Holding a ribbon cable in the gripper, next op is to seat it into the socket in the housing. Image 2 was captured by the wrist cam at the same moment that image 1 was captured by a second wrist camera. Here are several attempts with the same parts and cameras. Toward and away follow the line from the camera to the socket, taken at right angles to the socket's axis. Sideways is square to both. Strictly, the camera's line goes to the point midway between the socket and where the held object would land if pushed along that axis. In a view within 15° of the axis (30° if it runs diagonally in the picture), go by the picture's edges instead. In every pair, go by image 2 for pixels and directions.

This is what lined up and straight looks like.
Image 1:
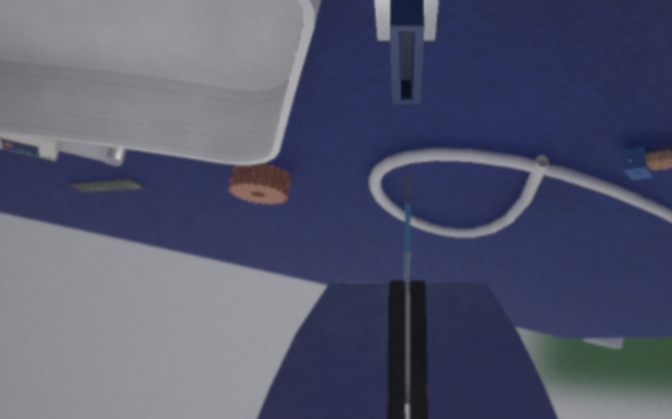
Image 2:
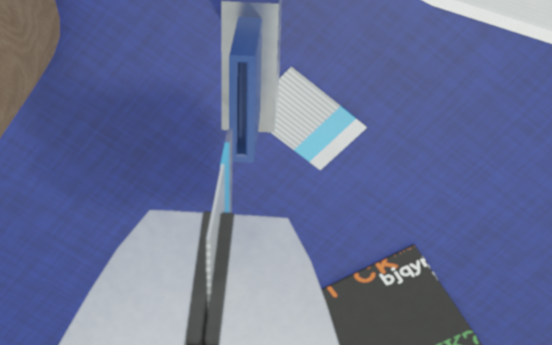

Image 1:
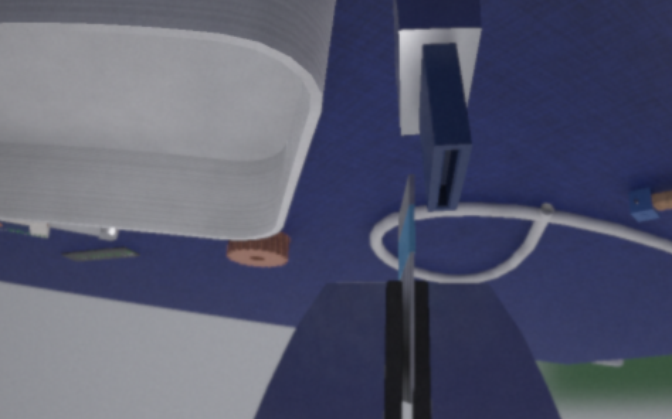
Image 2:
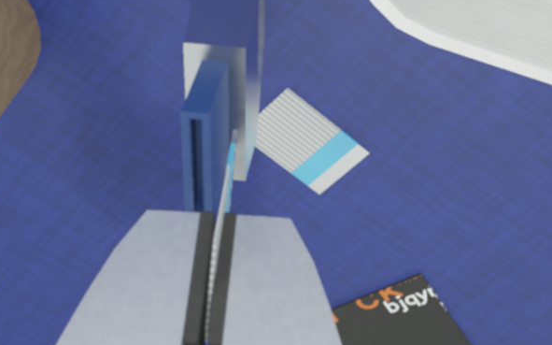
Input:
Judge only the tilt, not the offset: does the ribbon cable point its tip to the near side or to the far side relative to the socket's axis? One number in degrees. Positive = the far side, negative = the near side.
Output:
4
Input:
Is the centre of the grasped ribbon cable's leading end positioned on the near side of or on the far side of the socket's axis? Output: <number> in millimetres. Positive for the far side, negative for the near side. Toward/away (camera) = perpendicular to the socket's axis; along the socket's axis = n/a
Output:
-1.9
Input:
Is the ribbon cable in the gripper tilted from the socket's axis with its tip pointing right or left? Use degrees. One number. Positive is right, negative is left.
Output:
-3
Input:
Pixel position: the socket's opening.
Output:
(196, 169)

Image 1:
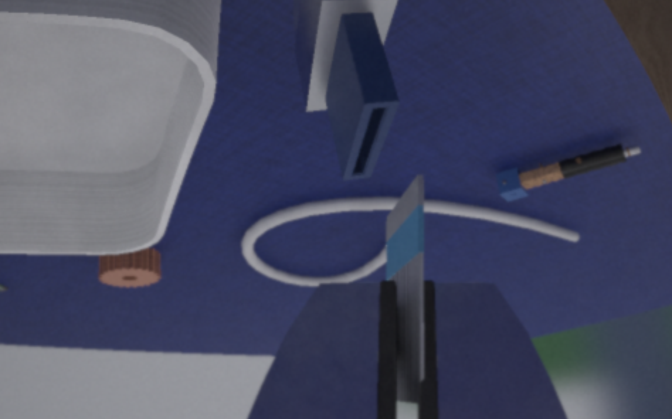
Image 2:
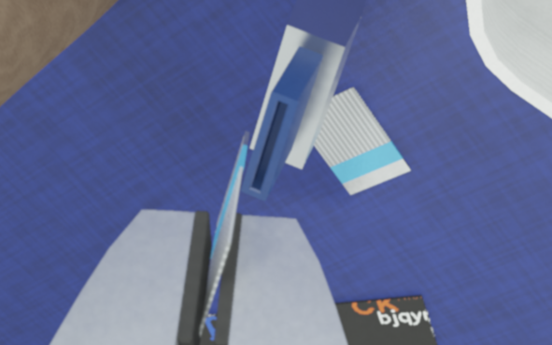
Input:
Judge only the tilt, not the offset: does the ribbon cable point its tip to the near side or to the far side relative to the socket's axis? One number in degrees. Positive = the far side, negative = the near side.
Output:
8
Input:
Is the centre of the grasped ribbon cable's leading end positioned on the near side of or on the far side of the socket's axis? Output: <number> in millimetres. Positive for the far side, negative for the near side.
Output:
1.3
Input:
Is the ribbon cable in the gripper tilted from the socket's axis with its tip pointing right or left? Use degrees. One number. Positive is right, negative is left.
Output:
-12
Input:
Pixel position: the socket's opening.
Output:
(268, 148)

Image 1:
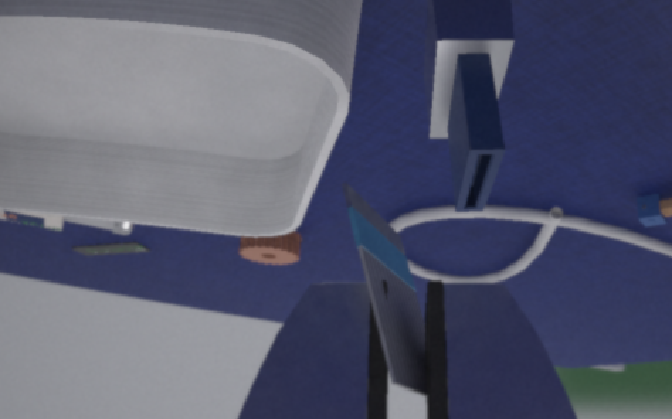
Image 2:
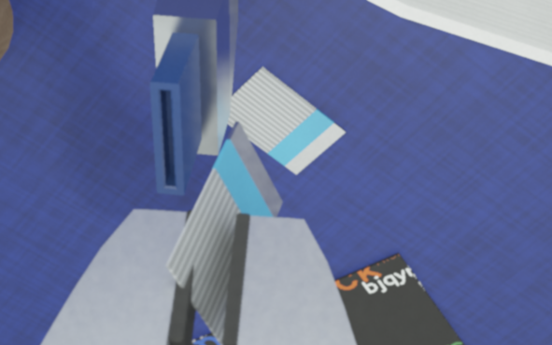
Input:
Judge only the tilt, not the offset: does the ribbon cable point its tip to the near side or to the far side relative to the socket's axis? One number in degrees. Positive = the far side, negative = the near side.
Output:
-14
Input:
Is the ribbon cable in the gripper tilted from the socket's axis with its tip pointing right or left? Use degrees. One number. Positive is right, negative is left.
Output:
8
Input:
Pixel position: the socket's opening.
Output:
(167, 140)
